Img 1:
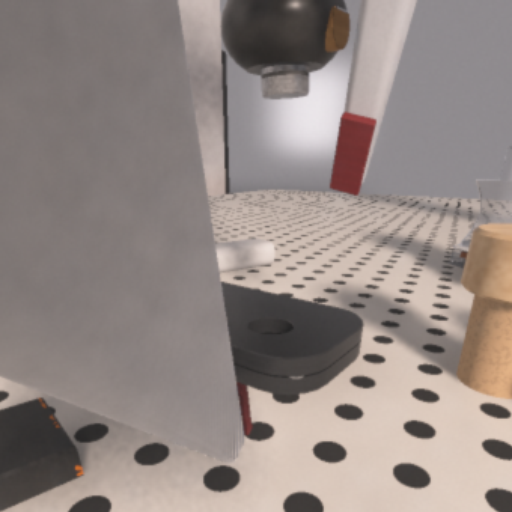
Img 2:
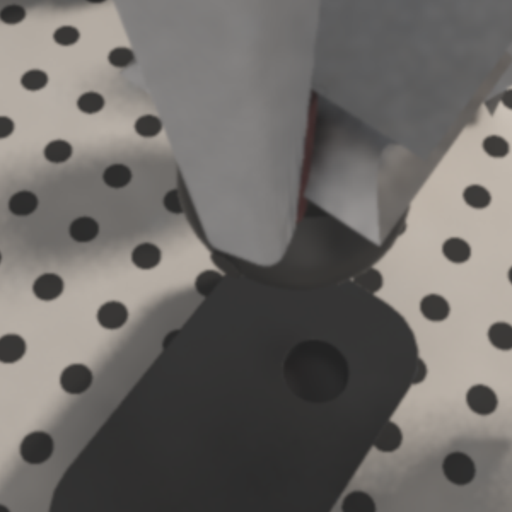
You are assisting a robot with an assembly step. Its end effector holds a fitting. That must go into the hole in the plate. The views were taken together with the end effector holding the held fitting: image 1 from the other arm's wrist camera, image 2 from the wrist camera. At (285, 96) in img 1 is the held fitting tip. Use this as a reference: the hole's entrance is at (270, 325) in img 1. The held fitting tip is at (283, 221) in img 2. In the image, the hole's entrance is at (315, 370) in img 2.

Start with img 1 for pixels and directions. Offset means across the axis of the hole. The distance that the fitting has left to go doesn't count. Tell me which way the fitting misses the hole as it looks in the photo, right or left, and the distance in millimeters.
Right, 2 millimeters
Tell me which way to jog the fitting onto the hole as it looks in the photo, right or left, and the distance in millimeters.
Left, 2 millimeters
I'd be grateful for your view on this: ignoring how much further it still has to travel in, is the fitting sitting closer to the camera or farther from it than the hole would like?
farther
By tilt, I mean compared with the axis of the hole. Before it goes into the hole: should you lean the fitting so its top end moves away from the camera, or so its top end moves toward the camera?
away
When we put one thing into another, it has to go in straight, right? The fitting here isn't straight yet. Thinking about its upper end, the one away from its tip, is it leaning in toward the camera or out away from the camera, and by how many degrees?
In toward the camera, 2 degrees.
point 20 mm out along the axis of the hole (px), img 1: (272, 258)
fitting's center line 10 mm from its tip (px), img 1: (284, 47)
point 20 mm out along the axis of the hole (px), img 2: (327, 336)
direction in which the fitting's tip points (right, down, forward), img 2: [-0.08, 0.38, 0.92]
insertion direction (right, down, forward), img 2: [-0.05, 0.44, 0.90]
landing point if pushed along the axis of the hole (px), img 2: (262, 357)
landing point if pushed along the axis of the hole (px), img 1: (278, 313)
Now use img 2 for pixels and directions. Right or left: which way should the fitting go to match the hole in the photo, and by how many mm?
Right, 12 mm
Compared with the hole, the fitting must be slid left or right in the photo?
Right
